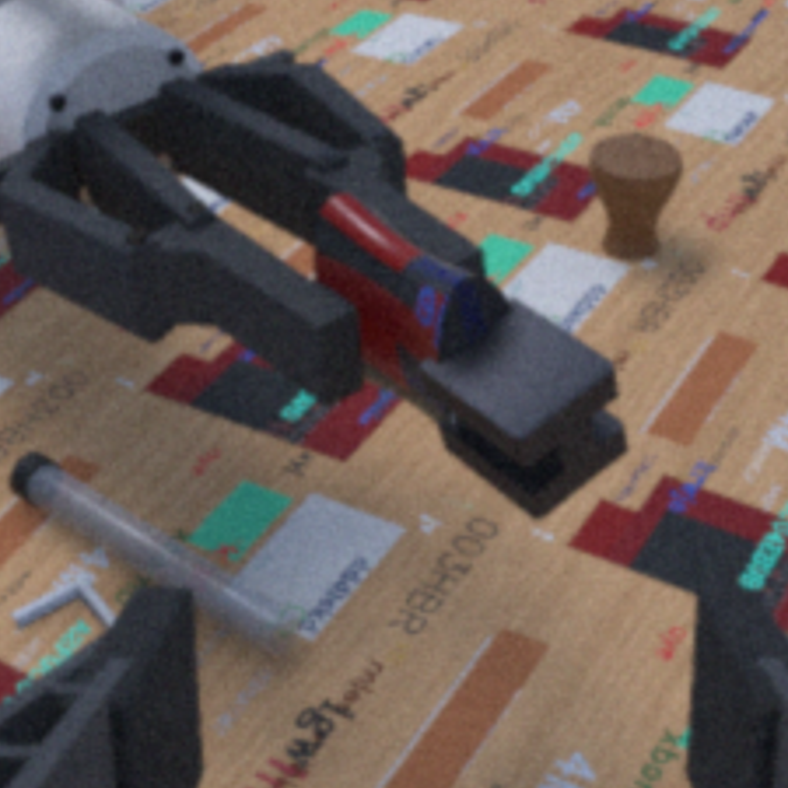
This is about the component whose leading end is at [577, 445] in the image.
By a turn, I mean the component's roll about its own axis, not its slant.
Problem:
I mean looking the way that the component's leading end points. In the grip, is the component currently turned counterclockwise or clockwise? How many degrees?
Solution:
13° clockwise
